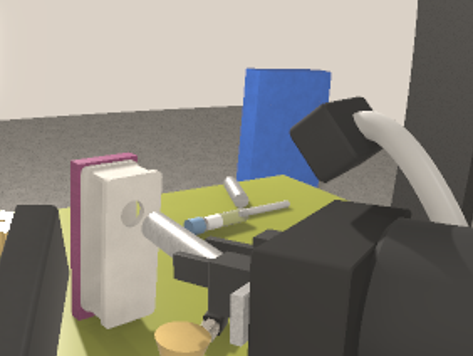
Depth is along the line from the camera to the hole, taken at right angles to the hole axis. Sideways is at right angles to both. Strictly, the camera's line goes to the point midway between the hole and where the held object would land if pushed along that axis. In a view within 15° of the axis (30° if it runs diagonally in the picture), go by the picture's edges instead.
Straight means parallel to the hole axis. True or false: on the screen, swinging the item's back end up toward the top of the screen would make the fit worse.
False
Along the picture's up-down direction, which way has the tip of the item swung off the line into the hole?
Upward
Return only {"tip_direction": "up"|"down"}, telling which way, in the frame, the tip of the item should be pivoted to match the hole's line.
{"tip_direction": "down"}
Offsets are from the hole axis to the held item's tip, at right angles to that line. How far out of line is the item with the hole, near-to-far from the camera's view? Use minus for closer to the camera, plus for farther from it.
-3.9 mm
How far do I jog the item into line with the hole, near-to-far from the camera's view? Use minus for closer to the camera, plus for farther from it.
+3.9 mm
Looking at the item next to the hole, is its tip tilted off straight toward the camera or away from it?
Its tip is tilted off away from the camera.
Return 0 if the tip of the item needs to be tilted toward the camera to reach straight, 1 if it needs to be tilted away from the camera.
0
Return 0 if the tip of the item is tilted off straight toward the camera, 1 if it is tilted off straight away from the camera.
1
